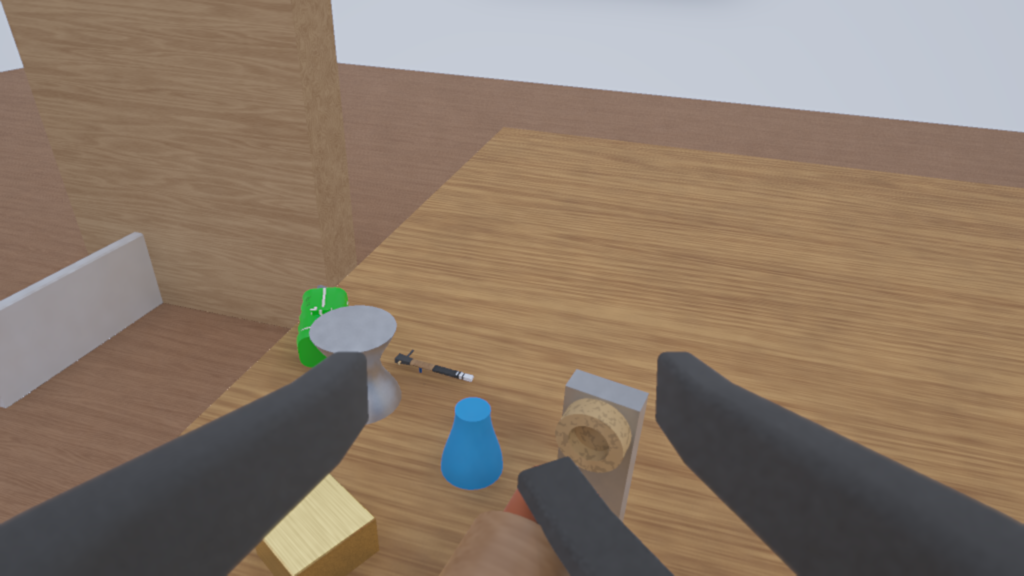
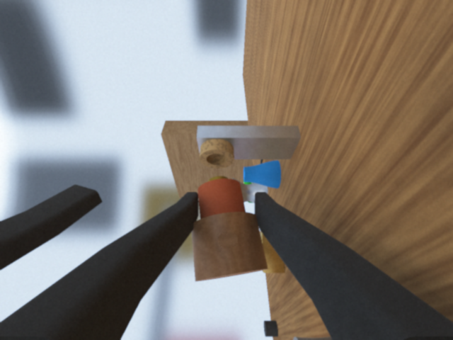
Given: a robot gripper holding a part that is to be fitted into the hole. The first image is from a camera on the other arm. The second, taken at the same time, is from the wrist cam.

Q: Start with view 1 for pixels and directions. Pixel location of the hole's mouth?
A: (588, 443)

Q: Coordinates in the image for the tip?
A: (572, 483)

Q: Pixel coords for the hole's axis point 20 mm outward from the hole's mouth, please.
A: (570, 476)

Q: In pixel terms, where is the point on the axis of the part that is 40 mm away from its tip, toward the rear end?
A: (524, 572)

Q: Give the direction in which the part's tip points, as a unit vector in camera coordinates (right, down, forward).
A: [0.48, -0.55, 0.68]

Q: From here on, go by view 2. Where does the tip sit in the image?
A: (218, 180)

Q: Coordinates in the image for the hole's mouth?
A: (216, 159)

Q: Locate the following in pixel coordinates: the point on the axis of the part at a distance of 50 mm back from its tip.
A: (227, 244)

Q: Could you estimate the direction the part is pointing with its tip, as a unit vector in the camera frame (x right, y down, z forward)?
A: [-0.15, -0.87, 0.47]

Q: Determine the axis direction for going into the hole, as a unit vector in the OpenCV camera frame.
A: [0.00, -0.87, 0.50]

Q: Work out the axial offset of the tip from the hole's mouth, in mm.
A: 21.5 mm

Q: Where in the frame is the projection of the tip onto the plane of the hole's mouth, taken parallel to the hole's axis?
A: (218, 158)

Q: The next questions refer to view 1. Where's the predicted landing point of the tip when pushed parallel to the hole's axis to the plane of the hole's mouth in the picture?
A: (592, 447)

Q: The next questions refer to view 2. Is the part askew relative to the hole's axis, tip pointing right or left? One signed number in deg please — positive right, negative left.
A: -8.7

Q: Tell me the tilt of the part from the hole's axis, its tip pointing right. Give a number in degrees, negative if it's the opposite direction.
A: -8.7

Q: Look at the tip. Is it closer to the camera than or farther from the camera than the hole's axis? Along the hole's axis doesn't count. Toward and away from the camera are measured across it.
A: Closer

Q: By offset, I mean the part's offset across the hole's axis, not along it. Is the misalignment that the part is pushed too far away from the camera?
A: No

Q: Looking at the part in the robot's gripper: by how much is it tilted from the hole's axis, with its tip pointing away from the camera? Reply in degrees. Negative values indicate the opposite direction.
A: -1.4

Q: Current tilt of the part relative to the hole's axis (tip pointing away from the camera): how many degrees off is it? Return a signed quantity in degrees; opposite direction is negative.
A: -1.4

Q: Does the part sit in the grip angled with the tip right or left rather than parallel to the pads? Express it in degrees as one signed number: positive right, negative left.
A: -8.6
